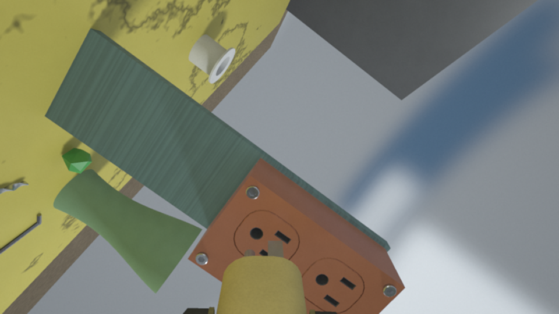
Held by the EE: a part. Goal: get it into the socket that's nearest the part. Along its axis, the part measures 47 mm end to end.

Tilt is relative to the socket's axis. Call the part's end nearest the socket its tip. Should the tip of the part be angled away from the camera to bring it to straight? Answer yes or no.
yes

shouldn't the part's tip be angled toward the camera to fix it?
no

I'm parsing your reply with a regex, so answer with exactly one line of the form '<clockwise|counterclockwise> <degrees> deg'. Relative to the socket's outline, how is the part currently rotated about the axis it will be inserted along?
counterclockwise 33 deg

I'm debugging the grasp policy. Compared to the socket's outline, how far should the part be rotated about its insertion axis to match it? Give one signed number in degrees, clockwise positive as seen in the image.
33°

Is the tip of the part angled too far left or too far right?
Too far left

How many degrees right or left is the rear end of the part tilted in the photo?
8° right.

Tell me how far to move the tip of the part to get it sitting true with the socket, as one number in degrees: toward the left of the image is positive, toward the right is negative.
-8°
